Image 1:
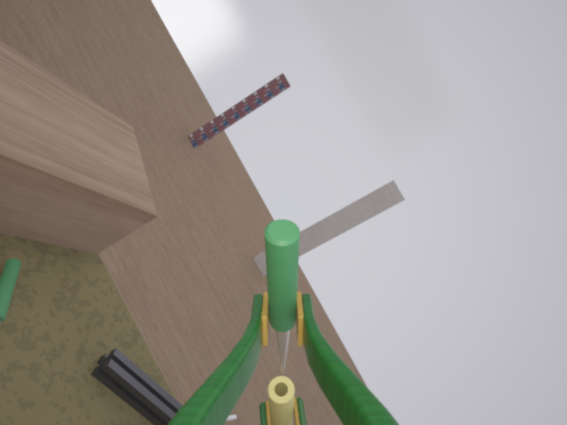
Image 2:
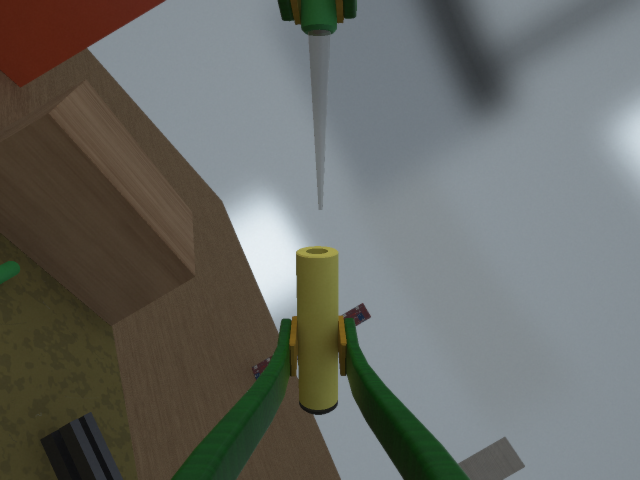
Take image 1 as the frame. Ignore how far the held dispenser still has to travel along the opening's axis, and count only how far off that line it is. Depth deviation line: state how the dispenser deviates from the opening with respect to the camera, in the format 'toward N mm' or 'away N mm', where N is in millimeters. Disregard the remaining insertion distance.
away 3.4 mm
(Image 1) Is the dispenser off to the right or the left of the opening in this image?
The right
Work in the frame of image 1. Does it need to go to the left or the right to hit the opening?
left
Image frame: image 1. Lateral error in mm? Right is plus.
0.9 mm
